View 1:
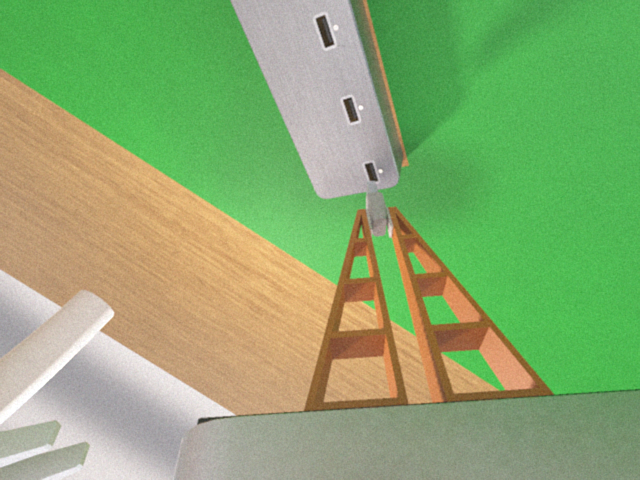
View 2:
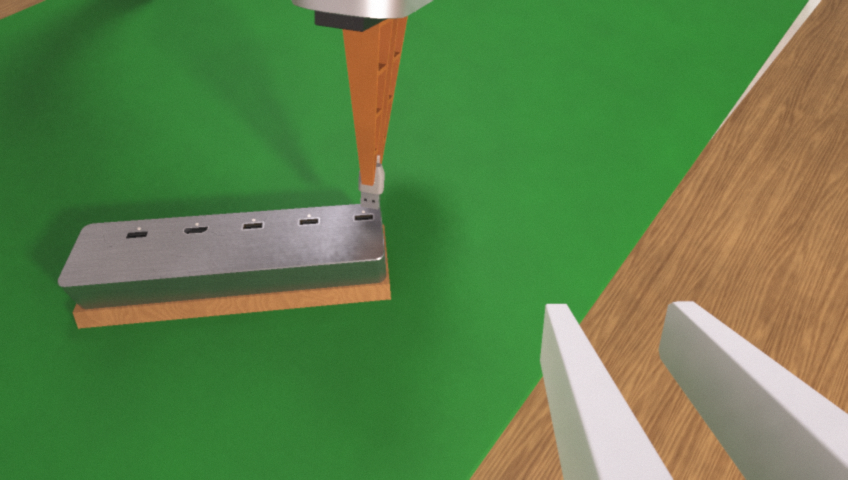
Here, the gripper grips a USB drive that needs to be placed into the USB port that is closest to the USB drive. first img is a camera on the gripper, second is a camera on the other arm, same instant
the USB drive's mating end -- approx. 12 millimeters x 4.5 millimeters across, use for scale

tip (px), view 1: (370, 190)
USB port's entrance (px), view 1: (371, 172)
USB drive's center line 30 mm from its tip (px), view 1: (379, 227)
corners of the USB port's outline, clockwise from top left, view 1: (364, 163), (372, 162), (378, 181), (370, 182)
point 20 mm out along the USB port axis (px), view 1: (365, 193)
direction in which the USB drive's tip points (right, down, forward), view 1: [-0.04, -0.69, 0.73]
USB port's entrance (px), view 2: (363, 217)
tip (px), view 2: (370, 206)
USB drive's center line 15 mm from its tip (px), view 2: (371, 186)
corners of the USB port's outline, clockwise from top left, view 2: (354, 215), (372, 214), (373, 219), (354, 220)
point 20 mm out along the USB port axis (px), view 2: (361, 195)
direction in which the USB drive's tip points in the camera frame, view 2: [-0.11, 0.84, 0.54]
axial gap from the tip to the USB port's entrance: 9.9 mm
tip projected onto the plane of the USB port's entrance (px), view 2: (371, 217)
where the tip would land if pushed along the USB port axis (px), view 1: (373, 180)
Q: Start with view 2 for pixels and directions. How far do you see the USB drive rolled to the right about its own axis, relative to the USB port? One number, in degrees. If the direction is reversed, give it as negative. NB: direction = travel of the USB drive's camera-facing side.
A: -18
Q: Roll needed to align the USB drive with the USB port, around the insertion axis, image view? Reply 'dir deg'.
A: ccw 18
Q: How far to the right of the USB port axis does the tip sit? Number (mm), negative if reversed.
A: +5.0
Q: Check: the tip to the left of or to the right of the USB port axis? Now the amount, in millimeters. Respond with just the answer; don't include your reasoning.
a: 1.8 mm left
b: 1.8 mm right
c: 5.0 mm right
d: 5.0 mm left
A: c
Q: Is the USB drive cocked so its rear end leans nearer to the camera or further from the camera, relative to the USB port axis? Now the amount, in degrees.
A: further, 15°
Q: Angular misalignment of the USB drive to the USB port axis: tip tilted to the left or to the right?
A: left
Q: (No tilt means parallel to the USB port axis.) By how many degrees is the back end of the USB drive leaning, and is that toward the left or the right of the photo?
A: 7°, toward the right.
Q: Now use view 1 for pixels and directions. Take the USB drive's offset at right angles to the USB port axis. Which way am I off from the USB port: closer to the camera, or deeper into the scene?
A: Deeper into the scene.
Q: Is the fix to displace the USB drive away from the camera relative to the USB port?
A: No
